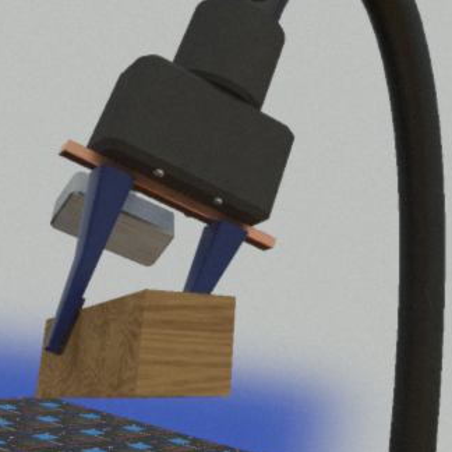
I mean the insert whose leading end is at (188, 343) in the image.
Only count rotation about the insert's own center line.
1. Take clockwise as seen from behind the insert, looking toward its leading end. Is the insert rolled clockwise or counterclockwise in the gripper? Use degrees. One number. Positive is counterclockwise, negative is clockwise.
-16.6
